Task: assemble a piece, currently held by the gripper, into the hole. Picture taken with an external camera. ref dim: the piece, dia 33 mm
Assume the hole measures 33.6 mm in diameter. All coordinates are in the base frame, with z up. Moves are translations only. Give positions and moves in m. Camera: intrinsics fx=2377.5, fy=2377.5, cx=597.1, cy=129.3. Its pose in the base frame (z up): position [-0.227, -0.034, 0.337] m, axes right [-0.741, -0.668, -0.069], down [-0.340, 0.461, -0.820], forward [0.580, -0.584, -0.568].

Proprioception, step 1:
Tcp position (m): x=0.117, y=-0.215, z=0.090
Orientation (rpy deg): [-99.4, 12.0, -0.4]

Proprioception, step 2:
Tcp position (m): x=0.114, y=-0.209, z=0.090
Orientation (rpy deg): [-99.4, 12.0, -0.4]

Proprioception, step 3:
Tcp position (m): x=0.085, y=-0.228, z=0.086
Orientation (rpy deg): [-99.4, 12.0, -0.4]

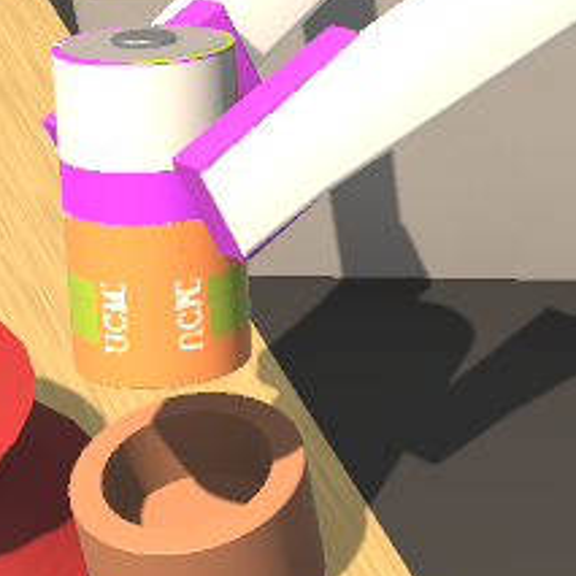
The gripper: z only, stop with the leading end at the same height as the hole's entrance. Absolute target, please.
x=0.085, y=-0.228, z=0.058
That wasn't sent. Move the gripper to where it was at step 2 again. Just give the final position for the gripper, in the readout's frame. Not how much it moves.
x=0.114, y=-0.209, z=0.090
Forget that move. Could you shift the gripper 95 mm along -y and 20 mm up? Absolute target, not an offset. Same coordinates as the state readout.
x=0.085, y=-0.323, z=0.106
